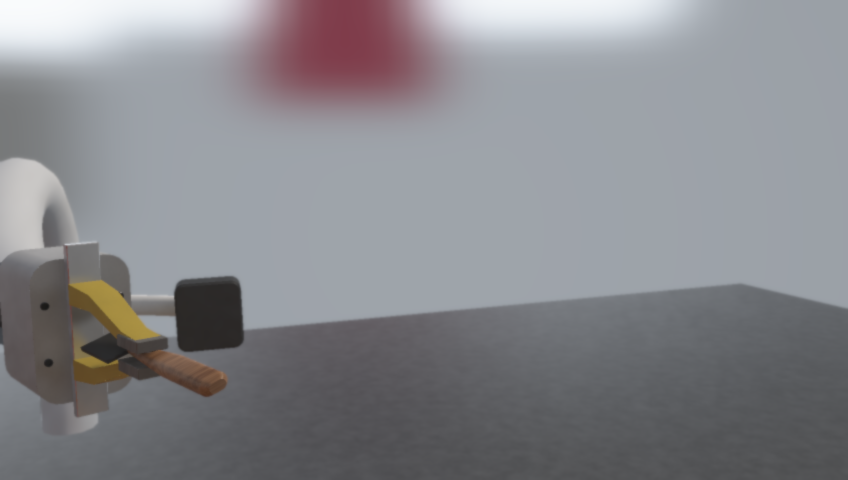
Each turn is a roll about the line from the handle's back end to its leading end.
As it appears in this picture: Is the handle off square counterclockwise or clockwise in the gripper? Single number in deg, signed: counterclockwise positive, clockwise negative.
17.8
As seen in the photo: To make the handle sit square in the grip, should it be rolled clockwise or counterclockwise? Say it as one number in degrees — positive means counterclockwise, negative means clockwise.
-17.8
